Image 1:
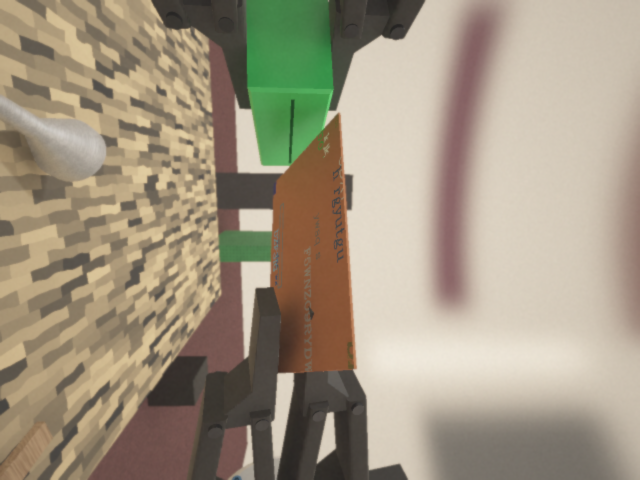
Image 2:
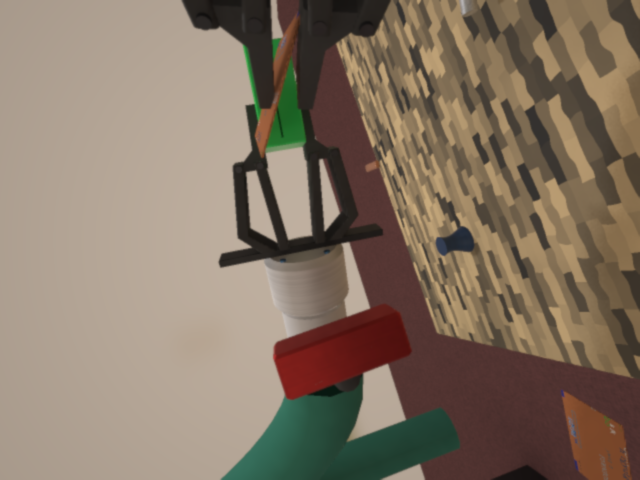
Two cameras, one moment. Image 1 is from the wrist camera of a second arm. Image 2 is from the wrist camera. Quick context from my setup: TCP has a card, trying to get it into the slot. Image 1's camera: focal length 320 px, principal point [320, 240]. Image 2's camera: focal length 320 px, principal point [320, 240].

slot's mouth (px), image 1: [291, 137]
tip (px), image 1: [302, 153]
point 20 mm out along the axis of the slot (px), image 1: [292, 182]
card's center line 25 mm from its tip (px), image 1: [302, 204]
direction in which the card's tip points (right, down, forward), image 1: [-0.02, -0.92, 0.39]
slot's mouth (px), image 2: [274, 93]
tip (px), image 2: [267, 91]
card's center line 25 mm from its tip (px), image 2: [269, 90]
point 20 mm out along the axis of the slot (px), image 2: [273, 84]
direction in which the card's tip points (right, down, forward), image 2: [-0.21, -0.39, 0.90]
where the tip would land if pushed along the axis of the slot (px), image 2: [267, 94]
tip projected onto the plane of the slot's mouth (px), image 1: [301, 137]
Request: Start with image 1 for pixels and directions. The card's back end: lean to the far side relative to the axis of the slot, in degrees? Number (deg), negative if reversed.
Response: -14
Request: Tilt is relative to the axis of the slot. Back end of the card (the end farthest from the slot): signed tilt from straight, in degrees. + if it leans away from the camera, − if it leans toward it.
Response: -14°
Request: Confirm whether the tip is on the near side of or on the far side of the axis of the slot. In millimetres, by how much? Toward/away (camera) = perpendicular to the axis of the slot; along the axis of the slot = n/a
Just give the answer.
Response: 0.1 mm to the far side
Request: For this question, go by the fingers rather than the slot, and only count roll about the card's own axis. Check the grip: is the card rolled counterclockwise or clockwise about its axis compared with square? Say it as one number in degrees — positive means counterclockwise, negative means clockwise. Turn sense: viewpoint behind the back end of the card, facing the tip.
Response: -18
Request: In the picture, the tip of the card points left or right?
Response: right
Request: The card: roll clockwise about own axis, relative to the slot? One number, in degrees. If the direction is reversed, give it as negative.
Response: 27
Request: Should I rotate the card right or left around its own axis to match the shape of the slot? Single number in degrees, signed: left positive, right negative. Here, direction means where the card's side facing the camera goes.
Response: 27
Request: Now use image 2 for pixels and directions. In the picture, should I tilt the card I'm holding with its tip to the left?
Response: No
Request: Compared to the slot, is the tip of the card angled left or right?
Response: Left.
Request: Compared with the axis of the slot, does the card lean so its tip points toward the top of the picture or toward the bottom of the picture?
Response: up
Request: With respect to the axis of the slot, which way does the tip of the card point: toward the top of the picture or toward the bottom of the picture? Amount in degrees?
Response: 13° up
